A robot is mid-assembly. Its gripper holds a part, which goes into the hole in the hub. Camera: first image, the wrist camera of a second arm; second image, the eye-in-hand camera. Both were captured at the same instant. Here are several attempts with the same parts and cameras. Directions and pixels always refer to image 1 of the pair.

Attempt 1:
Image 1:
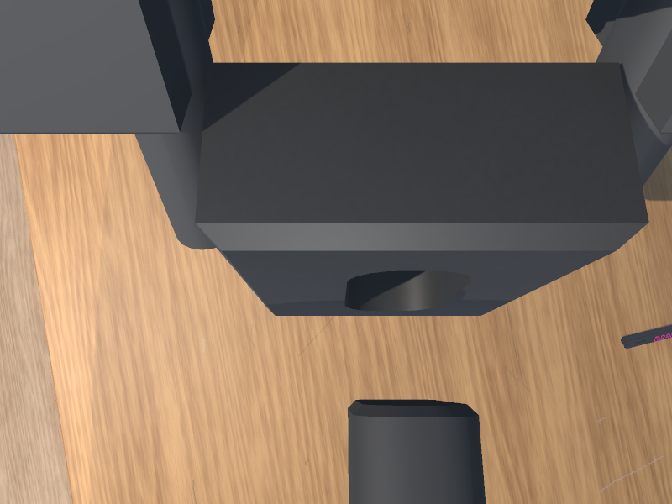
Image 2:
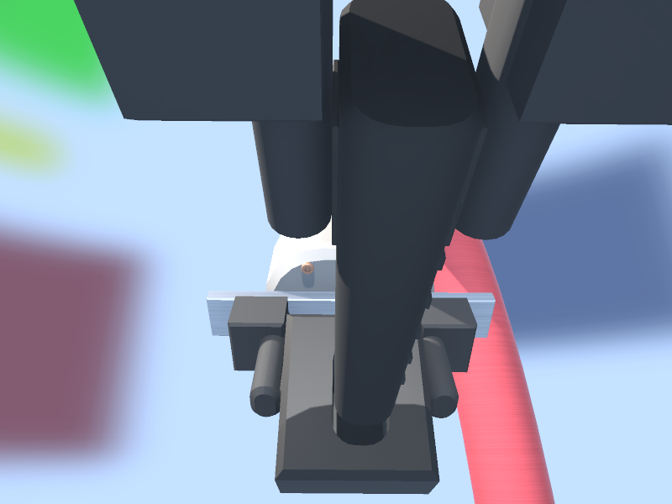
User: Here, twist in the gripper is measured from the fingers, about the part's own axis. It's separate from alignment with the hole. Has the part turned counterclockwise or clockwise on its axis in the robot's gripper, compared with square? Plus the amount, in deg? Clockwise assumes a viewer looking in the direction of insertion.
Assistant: 0°
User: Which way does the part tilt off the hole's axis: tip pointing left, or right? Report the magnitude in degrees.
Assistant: 0°
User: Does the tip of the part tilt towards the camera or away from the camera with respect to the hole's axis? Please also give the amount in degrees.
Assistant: 0°
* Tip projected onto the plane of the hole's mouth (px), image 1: (399, 295)
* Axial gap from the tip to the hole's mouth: 15.7 mm

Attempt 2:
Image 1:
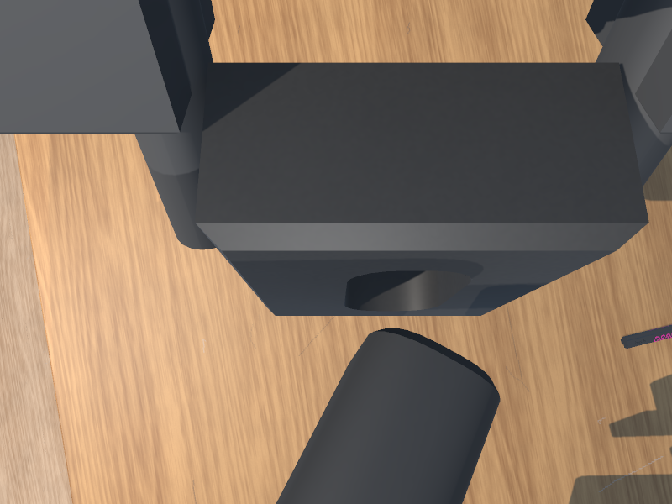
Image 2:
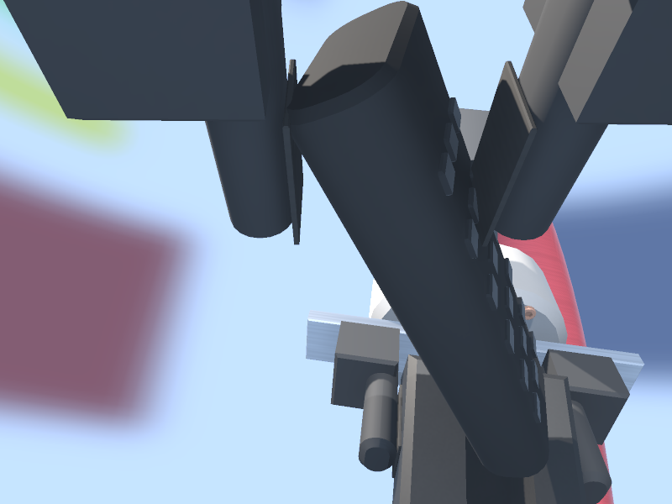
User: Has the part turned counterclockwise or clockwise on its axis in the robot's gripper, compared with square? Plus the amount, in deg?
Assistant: 15° clockwise
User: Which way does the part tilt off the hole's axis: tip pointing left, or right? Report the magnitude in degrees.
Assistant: 26° right
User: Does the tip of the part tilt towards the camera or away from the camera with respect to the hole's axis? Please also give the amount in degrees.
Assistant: 15° away
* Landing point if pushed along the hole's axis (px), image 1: (411, 283)
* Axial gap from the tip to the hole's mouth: 11.7 mm

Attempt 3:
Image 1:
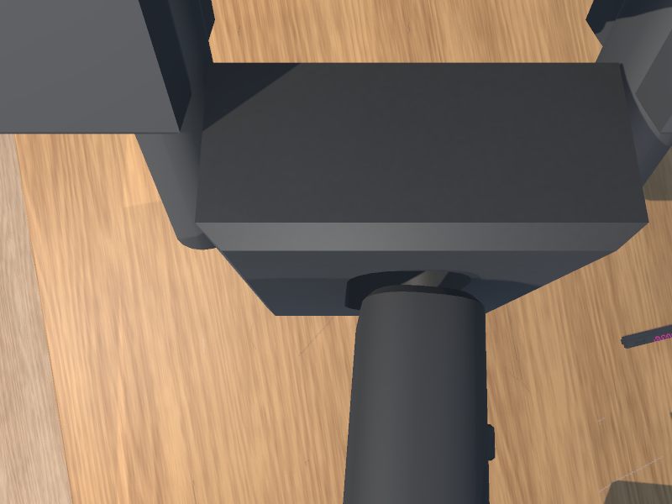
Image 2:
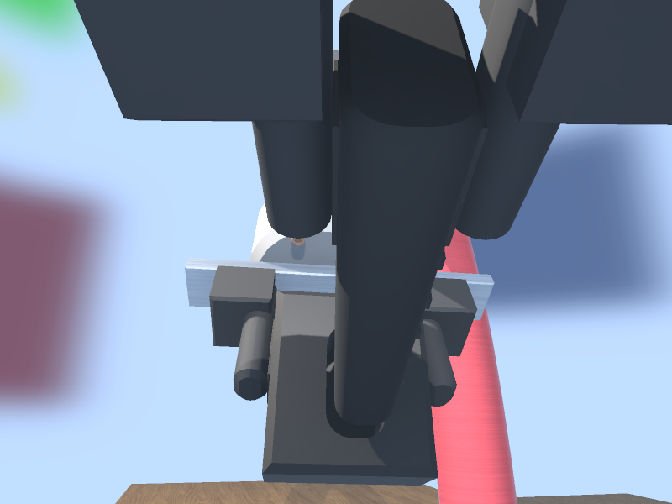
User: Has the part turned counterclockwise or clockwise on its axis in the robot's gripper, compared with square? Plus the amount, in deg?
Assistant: 0°
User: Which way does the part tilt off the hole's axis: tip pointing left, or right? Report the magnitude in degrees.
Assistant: 4° right
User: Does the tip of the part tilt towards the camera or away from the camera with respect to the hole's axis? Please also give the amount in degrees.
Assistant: 6° away
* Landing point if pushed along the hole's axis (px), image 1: (410, 293)
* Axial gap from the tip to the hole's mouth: 3.1 mm

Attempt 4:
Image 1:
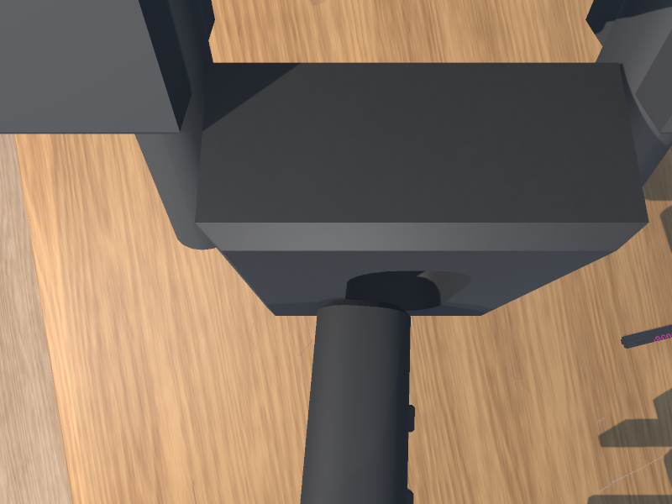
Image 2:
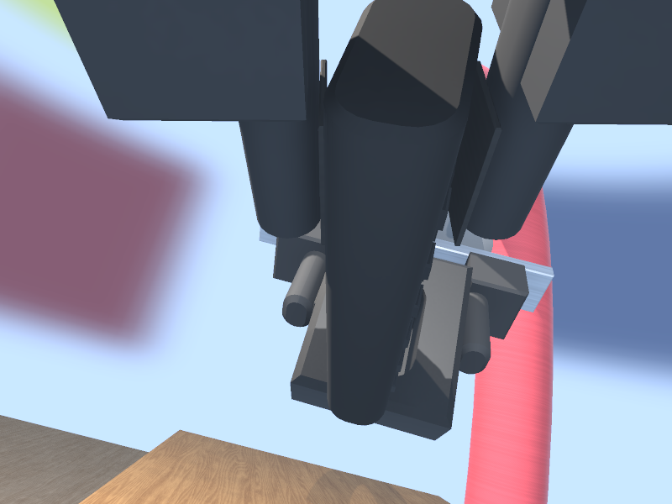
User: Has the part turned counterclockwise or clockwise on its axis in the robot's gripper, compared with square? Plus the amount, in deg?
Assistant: 15° clockwise
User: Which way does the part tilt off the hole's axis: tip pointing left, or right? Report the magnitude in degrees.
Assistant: 4° right
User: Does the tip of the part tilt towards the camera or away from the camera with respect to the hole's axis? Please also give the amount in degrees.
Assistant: 5° away
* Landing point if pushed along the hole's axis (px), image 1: (360, 311)
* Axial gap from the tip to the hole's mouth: 1.7 mm

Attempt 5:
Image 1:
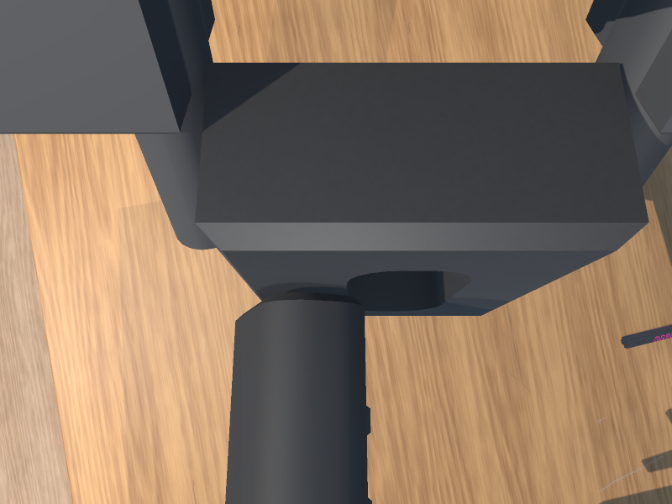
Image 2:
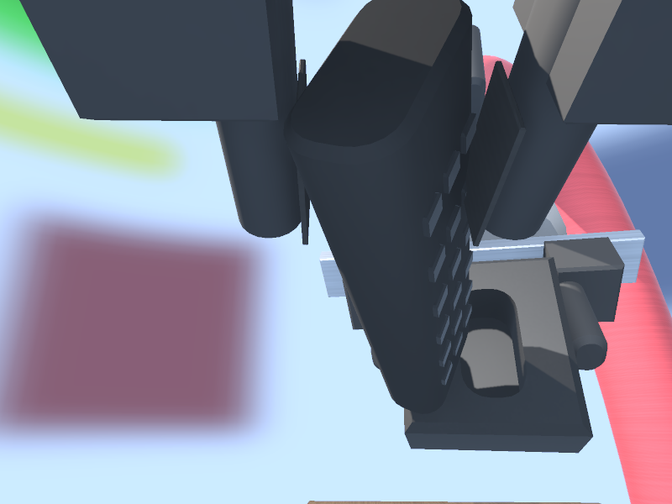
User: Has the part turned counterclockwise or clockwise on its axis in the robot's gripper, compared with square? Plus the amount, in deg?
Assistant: 25° clockwise
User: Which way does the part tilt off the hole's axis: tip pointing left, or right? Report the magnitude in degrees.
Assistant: 0°
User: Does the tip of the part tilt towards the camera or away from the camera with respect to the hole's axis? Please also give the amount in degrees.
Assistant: 0°
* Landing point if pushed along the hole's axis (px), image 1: (294, 301)
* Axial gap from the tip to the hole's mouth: 1.2 mm
